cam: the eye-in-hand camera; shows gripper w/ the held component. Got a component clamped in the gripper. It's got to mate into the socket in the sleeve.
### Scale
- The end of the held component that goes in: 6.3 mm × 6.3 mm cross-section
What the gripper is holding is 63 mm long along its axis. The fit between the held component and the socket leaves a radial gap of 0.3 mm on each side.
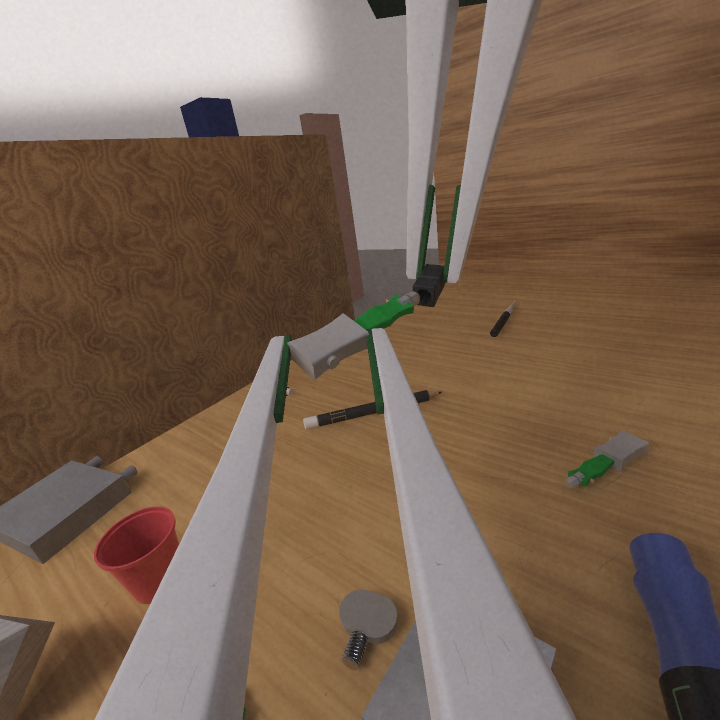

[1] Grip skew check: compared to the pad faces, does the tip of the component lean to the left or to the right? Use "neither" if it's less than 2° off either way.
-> right
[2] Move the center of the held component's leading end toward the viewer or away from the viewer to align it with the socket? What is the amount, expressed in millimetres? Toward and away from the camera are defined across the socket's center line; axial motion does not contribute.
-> 0.7 mm away
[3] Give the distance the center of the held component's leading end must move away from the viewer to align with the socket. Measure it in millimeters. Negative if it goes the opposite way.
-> +0.7
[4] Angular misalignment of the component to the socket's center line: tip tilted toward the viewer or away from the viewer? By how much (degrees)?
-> 13° toward
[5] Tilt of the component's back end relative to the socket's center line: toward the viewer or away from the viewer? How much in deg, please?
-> 13° away
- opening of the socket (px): (423, 296)
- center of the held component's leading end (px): (416, 296)
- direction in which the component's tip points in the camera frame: [0.76, -0.46, 0.46]
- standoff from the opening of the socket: 3.9 mm
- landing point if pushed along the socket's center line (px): (418, 292)
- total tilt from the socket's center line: 27°
